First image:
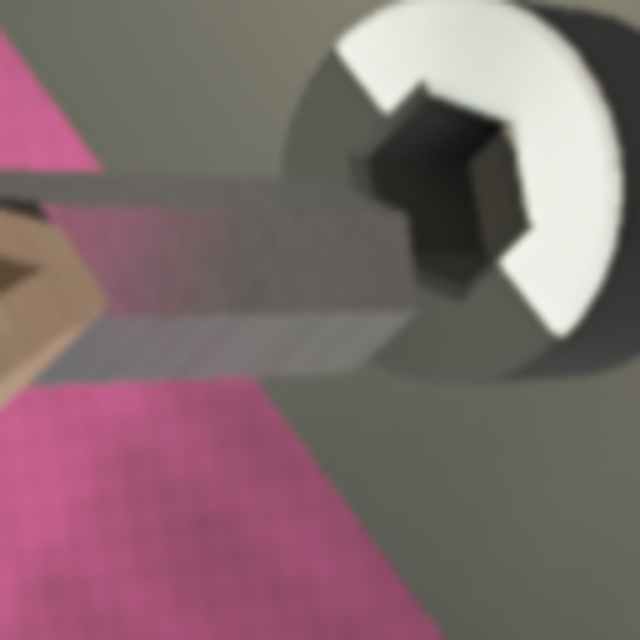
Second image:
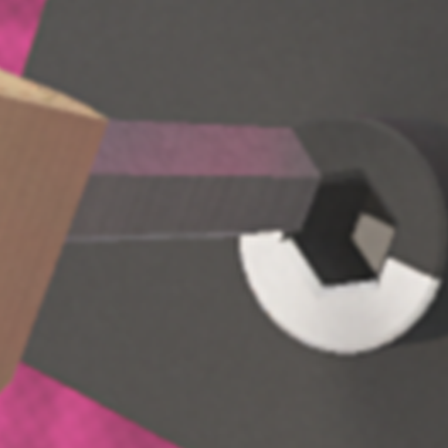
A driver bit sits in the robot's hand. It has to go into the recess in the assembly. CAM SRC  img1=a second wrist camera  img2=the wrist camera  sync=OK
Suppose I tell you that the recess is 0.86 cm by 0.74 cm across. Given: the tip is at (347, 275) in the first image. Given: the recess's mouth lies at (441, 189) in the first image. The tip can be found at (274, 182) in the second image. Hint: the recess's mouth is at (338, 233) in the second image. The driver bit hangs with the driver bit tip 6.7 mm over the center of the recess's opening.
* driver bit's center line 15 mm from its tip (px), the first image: (134, 276)
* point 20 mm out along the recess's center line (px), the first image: (172, 179)
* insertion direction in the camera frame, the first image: [0.45, 0.00, 0.89]
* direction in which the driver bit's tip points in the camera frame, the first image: [0.45, 0.00, 0.89]
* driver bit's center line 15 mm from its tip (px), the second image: (145, 181)
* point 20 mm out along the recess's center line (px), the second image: (177, 238)
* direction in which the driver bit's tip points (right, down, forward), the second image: [0.45, 0.00, 0.89]
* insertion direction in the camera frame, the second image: [0.45, 0.00, 0.89]
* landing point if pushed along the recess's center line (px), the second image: (324, 182)
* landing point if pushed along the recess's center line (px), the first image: (430, 275)
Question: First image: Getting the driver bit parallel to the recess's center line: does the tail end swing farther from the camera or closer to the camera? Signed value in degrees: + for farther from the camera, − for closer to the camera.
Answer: 0.0
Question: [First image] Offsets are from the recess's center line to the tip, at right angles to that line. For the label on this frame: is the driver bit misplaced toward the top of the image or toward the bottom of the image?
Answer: Bottom
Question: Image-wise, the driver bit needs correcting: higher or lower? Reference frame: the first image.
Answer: Higher
